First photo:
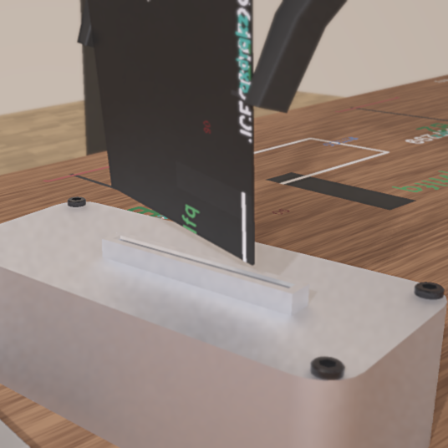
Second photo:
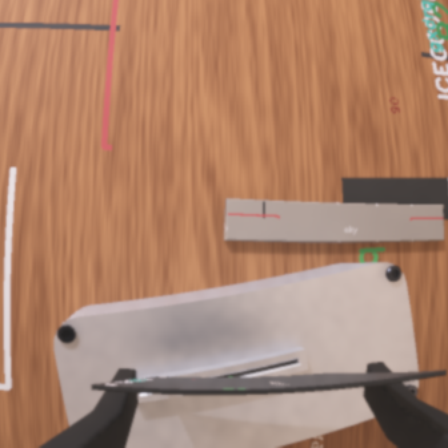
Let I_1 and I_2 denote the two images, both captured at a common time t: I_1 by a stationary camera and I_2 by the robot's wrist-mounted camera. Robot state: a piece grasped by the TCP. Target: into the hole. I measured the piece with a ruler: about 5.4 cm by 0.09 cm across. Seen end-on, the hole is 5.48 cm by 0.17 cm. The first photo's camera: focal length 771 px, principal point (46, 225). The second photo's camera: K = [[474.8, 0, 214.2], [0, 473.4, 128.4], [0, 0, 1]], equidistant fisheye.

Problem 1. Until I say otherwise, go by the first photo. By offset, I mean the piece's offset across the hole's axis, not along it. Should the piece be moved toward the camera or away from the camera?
toward the camera
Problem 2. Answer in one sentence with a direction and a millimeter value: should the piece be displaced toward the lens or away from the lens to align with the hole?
It should be displaced 2.2 mm toward the lens.
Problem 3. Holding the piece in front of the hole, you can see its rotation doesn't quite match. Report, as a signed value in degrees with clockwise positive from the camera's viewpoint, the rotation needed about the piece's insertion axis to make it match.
-10 degrees
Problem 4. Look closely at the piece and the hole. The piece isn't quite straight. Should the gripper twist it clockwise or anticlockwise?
anticlockwise
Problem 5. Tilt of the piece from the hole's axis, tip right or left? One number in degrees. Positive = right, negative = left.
3
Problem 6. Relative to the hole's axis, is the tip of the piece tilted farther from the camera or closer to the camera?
farther
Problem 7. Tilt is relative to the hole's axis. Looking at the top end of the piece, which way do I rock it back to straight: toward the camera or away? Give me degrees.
Away from the camera, 16°
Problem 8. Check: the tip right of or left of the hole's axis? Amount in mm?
left, 5.1 mm
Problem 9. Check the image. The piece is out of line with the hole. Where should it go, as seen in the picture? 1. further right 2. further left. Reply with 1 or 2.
1
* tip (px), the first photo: (176, 222)
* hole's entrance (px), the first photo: (195, 259)
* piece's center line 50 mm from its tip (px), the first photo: (162, 42)
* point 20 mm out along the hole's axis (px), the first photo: (196, 186)
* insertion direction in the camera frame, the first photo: [0.06, 0.94, 0.32]
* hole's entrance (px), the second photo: (221, 378)
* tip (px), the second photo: (242, 378)
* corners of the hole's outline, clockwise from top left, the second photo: (142, 389), (296, 359), (297, 364), (143, 393)
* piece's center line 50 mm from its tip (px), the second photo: (256, 383)
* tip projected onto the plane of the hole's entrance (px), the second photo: (236, 371)
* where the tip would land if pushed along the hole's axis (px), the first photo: (176, 256)
